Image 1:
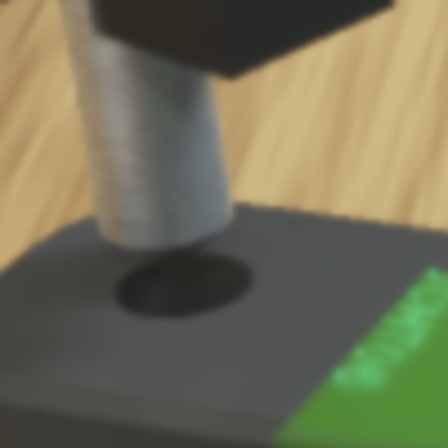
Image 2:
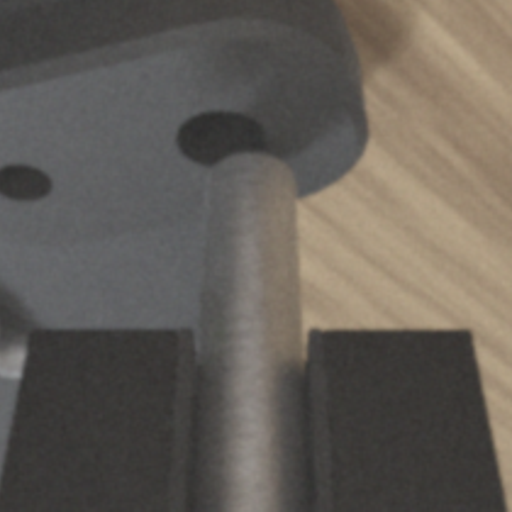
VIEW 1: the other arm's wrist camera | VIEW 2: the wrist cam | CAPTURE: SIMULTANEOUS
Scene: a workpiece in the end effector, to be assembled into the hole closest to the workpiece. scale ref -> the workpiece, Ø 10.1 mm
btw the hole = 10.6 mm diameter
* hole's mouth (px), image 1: (183, 285)
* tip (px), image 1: (169, 238)
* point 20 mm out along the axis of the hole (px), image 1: (144, 45)
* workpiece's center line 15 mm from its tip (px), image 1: (140, 60)
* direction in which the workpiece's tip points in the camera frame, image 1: [0.02, 0.88, 0.48]
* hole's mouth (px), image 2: (221, 140)
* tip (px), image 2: (250, 167)
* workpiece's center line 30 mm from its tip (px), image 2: (250, 484)
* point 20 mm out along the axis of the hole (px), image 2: (215, 322)
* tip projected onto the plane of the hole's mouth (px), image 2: (250, 150)
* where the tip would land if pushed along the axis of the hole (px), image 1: (173, 264)

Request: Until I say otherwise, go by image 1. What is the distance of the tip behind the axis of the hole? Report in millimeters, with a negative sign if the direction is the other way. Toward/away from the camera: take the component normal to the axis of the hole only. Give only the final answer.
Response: +3.8

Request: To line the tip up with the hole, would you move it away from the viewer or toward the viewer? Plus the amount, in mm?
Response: toward, 3.8 mm
